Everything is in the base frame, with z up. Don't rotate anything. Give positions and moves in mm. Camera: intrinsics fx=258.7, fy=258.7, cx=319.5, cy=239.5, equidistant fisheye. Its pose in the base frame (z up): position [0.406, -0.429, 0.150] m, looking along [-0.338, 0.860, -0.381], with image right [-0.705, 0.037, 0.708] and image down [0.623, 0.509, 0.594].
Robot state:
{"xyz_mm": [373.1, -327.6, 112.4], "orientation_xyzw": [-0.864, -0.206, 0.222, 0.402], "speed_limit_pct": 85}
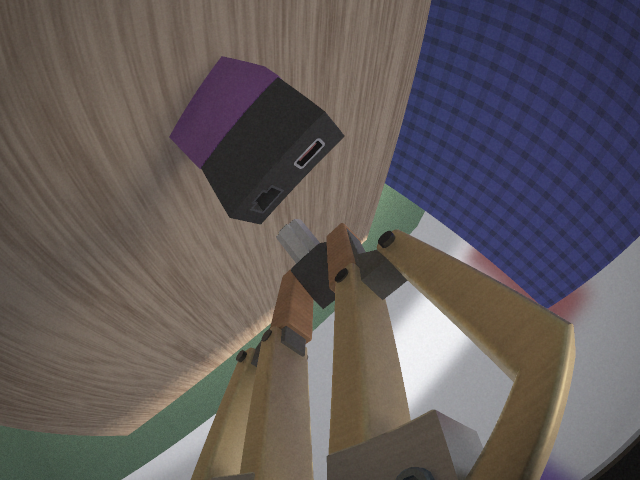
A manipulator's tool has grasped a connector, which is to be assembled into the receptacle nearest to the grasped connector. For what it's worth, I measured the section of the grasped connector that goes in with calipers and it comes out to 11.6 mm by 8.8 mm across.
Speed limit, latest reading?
85%
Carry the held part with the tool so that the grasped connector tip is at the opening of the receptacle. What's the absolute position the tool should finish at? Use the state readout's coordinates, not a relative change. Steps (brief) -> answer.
Now at [373.1, -327.6, 112.4]
Move by [0.0, -9.5, -11.5]
x: 373.1 + 0.0 = 373.1
y: -327.6 - 9.5 = -337.1
z: 112.4 - 11.5 = 100.9
Answer: [373.1, -337.1, 100.9]
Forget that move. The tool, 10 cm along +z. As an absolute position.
[373.1, -327.6, 212.4]
